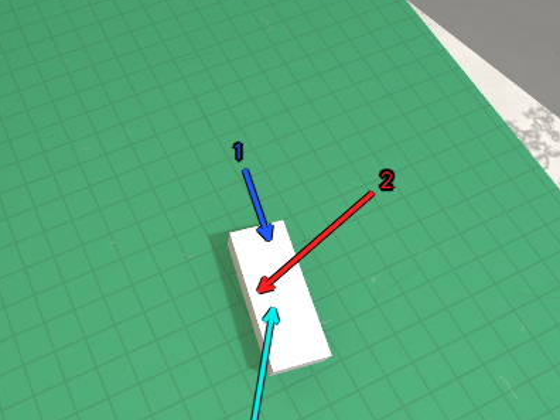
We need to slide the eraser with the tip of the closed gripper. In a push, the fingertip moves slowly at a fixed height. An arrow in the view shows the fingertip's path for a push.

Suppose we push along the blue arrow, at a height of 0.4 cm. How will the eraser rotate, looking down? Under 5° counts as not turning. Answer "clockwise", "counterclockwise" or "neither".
neither
